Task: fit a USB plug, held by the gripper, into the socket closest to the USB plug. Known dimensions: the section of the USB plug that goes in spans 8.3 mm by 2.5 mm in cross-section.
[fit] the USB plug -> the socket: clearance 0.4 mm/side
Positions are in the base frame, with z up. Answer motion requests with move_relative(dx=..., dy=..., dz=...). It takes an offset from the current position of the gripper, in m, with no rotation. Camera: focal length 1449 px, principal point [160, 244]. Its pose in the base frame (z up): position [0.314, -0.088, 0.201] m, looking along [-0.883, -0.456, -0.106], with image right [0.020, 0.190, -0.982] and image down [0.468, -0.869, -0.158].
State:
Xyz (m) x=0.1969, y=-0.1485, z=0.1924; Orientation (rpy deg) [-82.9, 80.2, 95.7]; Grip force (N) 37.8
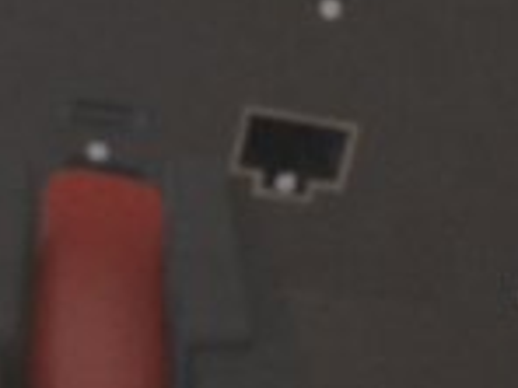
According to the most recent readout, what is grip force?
37.8 N
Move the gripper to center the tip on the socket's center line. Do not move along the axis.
move_relative(dx=0.0000, dy=-0.0022, dz=-0.0002)
